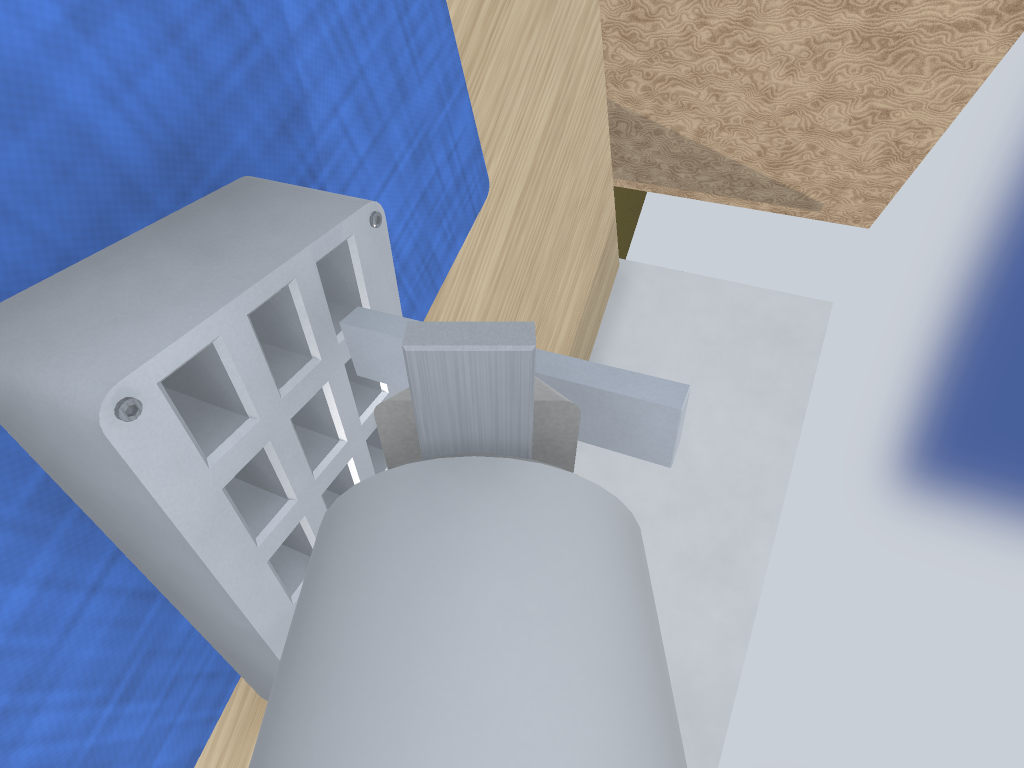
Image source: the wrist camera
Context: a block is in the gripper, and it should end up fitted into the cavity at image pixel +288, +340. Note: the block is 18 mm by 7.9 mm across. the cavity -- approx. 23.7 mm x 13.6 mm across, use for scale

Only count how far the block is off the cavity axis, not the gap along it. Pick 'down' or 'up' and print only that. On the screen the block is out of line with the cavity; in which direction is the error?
up

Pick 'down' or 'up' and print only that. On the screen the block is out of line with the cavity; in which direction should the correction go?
down

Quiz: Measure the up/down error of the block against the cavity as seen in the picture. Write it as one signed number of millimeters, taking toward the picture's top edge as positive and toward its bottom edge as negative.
+5 mm

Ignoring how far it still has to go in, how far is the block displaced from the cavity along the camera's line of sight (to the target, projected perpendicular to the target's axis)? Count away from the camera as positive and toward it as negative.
+16 mm

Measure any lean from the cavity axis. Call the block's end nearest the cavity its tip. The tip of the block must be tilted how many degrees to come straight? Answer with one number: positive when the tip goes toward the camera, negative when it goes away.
+5.1°

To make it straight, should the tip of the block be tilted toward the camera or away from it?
The tip should be tilted 5.1° toward the camera.
